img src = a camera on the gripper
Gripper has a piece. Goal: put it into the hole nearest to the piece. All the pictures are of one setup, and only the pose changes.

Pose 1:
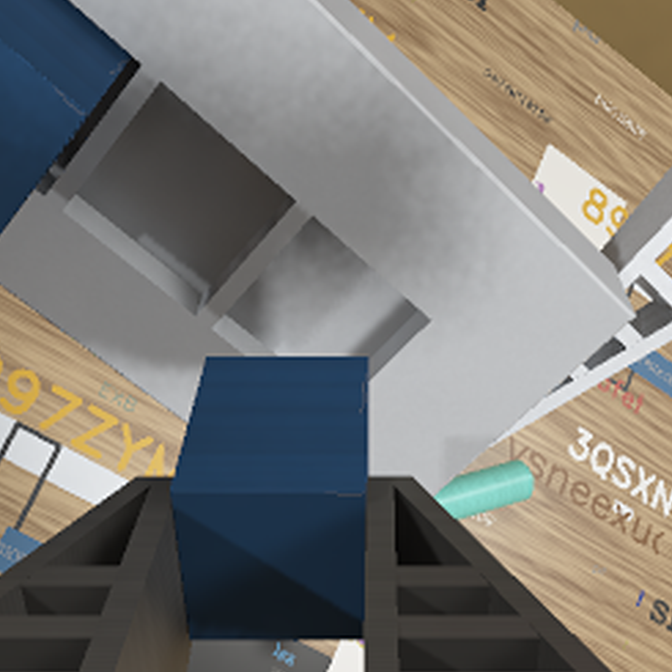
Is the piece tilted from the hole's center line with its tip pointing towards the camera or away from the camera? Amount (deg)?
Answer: 0°
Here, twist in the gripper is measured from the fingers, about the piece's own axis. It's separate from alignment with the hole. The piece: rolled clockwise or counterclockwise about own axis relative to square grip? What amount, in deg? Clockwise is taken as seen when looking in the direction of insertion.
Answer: 0°
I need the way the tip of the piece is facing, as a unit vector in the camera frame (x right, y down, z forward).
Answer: [0.00, -0.60, 0.80]

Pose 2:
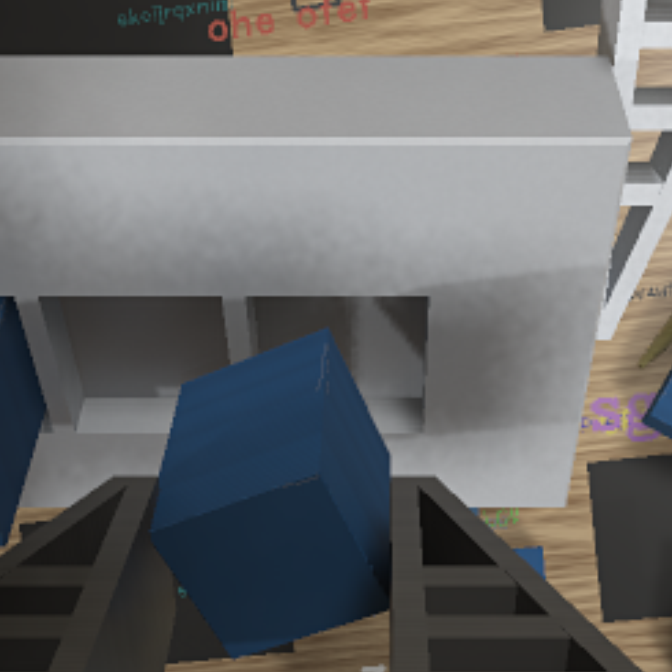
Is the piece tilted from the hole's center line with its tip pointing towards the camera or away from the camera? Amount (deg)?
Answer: Away, 10°
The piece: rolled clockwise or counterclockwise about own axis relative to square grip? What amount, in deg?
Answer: Counterclockwise, 23°
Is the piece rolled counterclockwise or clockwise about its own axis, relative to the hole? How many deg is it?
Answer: Counterclockwise, 23°
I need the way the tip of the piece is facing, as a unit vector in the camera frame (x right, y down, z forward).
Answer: [-0.01, -0.64, 0.77]
